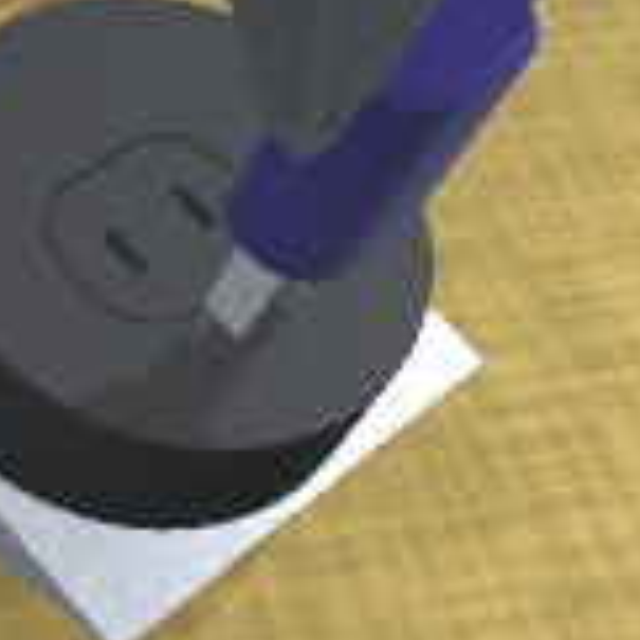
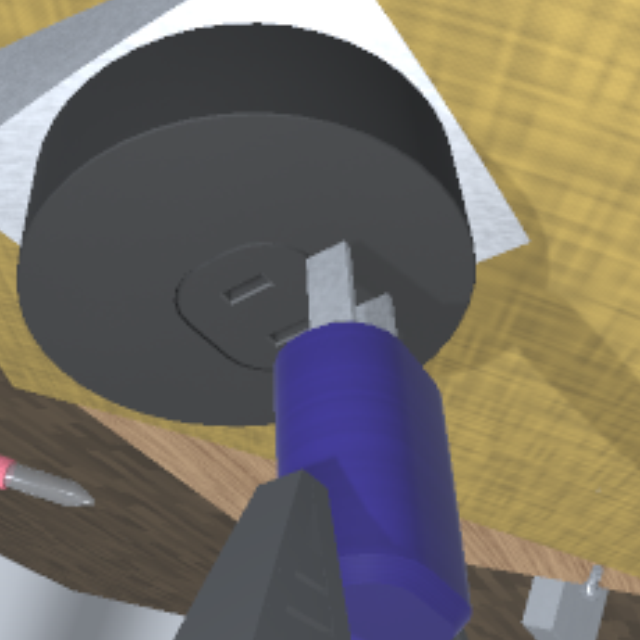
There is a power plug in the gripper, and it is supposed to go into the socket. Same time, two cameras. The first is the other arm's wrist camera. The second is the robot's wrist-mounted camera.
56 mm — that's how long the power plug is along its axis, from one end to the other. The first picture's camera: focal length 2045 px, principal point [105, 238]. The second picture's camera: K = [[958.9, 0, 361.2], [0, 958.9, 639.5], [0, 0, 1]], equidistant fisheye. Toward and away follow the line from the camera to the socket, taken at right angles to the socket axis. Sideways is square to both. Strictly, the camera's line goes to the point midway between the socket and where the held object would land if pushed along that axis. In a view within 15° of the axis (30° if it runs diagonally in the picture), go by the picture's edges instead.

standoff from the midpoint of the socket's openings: 2.7 mm
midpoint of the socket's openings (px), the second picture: [269, 311]
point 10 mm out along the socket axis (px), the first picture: [183, 183]
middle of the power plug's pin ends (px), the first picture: [257, 296]
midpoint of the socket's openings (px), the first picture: [159, 227]
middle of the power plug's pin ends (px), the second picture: [350, 277]
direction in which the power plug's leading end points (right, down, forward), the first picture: [-0.29, 0.55, 0.78]
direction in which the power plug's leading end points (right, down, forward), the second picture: [-0.07, -0.91, 0.40]

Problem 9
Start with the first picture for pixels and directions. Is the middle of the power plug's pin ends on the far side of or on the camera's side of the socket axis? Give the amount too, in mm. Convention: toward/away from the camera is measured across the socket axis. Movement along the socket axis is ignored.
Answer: camera's side, 3.6 mm
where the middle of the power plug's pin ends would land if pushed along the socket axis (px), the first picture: [250, 306]

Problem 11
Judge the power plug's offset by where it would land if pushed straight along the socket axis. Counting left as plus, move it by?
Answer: 15.1 mm

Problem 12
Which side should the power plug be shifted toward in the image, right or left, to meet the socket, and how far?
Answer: Left, 15.1 mm

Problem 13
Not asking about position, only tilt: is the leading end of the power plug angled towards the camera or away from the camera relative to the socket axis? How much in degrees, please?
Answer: towards, 2°

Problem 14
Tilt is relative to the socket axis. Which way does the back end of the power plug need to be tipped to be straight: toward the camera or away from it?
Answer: The back end needs to be tipped toward the camera.
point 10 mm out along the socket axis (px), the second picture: [271, 360]
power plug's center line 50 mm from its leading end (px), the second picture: [377, 579]
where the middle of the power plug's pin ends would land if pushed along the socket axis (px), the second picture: [348, 264]
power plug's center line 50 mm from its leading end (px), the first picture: [422, 47]
